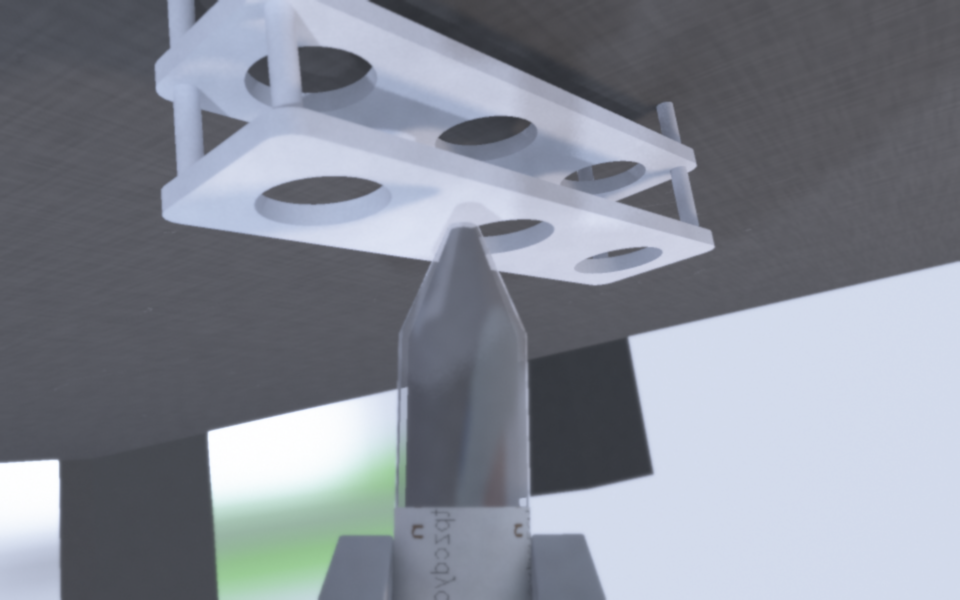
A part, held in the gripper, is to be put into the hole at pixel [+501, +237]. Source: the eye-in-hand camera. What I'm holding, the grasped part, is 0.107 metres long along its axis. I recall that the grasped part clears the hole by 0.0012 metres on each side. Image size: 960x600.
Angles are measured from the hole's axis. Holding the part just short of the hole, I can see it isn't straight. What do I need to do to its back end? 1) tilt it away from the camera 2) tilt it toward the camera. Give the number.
1

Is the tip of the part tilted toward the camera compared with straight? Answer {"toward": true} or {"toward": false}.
{"toward": false}

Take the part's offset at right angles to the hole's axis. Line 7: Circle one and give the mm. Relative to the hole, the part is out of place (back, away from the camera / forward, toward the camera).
Forward, toward the camera, 38 mm

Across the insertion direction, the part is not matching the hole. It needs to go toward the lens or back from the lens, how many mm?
Back from the lens, 38 mm.

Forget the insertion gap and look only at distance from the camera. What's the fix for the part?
Move it away from the camera.

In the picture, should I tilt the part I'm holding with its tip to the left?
Yes

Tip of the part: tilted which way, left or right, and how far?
8° to the right

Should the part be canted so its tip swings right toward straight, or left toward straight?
Left

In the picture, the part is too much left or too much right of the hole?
Too much left

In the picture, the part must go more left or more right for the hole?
More right
